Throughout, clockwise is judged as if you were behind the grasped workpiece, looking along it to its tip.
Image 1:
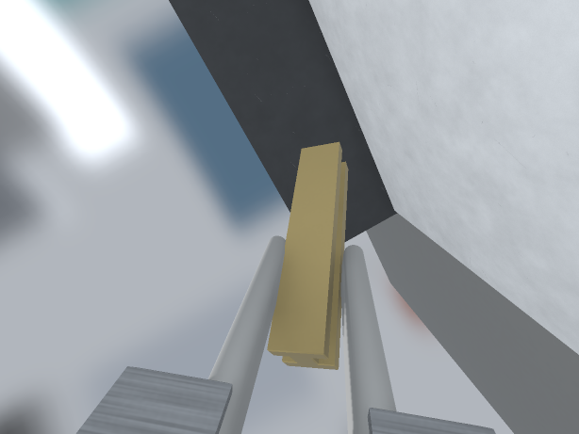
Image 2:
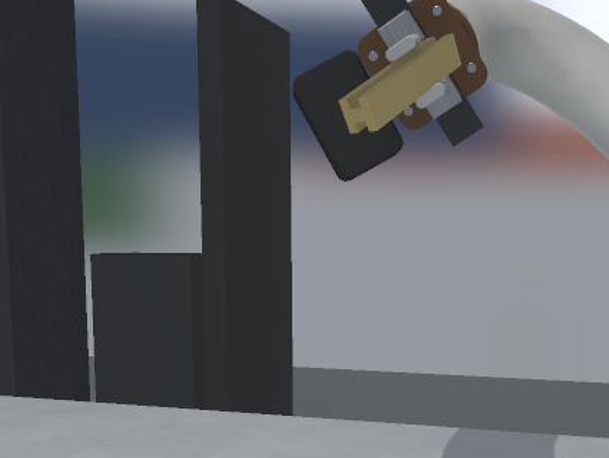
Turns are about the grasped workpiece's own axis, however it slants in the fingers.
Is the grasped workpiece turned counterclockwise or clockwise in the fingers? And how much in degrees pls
20° counterclockwise
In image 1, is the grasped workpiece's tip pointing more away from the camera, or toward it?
away
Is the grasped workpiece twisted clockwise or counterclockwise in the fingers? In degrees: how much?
20° counterclockwise
